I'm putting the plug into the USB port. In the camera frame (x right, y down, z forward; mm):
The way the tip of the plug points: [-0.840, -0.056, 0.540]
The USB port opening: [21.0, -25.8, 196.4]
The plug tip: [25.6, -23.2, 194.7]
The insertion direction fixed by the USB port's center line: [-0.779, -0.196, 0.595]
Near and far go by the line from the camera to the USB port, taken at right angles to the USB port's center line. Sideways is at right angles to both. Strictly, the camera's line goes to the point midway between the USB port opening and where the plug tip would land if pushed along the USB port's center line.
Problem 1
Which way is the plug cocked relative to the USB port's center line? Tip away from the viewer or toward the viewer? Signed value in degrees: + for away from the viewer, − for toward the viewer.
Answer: -4.9

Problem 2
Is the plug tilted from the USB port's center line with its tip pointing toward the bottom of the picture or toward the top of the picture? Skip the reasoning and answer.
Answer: Down

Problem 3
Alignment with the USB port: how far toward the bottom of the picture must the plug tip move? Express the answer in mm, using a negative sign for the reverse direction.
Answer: -1.7

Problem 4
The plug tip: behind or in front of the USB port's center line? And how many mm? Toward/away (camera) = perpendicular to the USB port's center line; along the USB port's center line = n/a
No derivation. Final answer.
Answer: Behind, 1.5 mm
